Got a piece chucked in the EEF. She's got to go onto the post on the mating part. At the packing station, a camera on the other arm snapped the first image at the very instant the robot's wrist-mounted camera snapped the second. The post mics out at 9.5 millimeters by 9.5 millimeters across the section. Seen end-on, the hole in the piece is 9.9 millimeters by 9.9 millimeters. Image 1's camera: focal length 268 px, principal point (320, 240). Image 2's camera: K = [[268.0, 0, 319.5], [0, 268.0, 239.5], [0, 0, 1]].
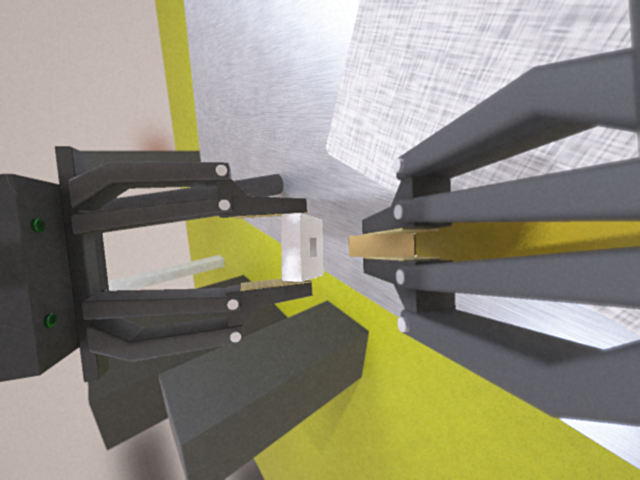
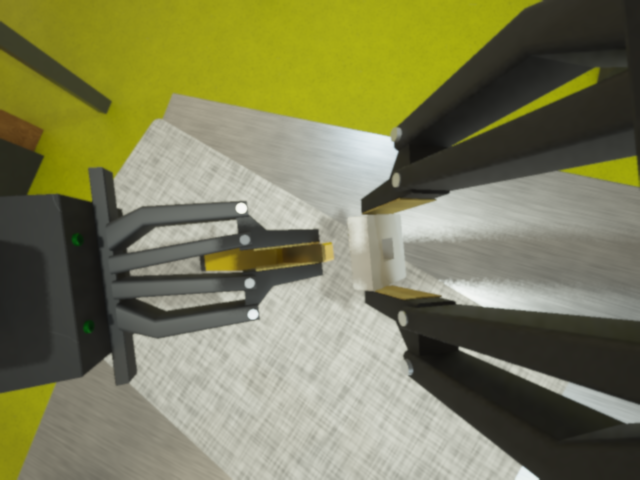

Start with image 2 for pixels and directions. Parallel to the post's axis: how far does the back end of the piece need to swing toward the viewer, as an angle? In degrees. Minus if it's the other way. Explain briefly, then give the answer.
If it were straight, the piece would be seen about 65° from end-on
It's seen about 58° from end-on
Its back end leans 65 - 58 = 7° toward the viewer, so its leading end points away from the viewer
Answer: -7

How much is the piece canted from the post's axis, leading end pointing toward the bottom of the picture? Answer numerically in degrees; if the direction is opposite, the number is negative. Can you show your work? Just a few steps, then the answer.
Leading end at (369, 249)
10 mm back along its center line: (388, 249)
If it were straight, that would be at (389, 248)
The difference has a component of 0.4 px toward the bottom of the picture
At about 2.23 px/mm, that's 0.4 / 2.23 = 0.2 mm
Its back end leans asin(0.2 / 10) = 1° that way, so its leading end points toward the top of the picture
Answer: -1

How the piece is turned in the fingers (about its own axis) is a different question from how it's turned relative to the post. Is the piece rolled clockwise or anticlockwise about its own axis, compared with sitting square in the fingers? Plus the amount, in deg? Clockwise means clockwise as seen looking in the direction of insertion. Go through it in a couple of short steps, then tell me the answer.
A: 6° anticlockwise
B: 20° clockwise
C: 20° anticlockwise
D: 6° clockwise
Across its leading end, its midline runs from (366, 216) to (372, 282)
Square in the fingers, that would run from (368, 216) to (370, 283)
So it's rolled about 6° anticlockwise
Answer: A

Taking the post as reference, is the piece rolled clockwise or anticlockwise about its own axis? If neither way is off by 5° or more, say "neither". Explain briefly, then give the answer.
Across its leading end, its midline runs from (366, 216) to (372, 282)
Matched to the post, that would run from (366, 216) to (372, 282)
So it's rolled about 0°
Answer: neither

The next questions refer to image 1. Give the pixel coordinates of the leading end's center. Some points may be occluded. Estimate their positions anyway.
(313, 247)

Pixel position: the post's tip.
(350, 246)

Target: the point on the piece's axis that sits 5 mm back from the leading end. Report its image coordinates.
(304, 247)

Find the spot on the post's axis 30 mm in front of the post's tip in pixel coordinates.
(295, 248)

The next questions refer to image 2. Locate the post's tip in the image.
(329, 251)

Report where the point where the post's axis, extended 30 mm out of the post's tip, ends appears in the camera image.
(385, 249)

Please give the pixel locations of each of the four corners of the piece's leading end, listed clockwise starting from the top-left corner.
(346, 217), (382, 215), (388, 276), (353, 290)

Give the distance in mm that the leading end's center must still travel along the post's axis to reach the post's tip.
21.0 mm

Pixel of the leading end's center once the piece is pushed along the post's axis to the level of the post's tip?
(332, 251)

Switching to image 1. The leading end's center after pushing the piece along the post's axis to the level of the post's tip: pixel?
(352, 246)
